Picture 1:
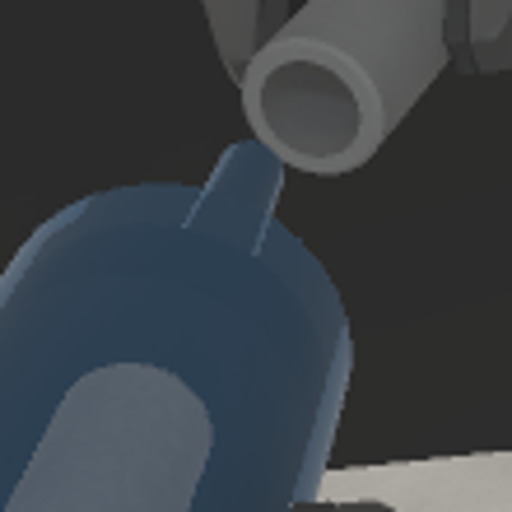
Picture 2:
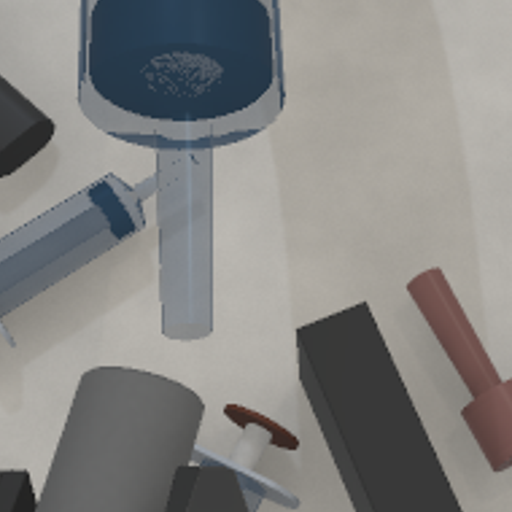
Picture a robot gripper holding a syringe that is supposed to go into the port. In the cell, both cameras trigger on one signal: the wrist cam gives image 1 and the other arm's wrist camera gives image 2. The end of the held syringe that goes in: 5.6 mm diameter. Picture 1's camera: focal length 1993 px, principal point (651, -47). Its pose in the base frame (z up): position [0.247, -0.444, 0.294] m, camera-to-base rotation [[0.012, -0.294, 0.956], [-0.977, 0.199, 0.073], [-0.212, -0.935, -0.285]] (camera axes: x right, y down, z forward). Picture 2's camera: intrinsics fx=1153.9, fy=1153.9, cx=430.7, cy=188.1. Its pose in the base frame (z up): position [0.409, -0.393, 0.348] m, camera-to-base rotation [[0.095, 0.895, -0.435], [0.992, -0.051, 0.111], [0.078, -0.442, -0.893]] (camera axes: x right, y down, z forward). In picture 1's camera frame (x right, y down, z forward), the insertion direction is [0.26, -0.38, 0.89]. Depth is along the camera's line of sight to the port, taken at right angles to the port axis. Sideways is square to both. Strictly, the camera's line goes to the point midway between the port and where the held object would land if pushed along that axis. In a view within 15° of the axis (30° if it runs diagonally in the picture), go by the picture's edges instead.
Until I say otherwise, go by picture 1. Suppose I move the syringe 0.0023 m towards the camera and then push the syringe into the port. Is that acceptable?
Not yet. Tilt the syringe's rear end 8 degrees left and 14 degrees away from the camera, pivoting on its leading end. Then make that move, and guide it straight in.

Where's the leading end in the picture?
(252, 170)

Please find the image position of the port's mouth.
(310, 109)

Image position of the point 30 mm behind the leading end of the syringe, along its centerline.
(150, 396)

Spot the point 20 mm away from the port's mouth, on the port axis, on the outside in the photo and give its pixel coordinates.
(177, 255)

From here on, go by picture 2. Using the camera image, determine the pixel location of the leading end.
(187, 331)

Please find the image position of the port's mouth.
(144, 389)

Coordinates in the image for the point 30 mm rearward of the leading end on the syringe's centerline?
(182, 55)

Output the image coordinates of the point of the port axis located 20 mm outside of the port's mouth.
(205, 193)

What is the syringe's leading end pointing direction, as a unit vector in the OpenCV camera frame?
[0.11, 0.89, -0.45]

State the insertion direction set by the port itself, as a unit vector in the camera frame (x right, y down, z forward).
[-0.17, 0.85, -0.49]

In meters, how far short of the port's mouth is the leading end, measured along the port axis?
0.0064 m

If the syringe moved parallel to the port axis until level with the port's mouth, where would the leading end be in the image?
(167, 398)

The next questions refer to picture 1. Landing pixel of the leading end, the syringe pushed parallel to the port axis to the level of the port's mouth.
(291, 127)

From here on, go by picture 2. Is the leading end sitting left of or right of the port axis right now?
right

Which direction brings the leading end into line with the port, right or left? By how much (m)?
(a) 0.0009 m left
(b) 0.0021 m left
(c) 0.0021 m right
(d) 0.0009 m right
b
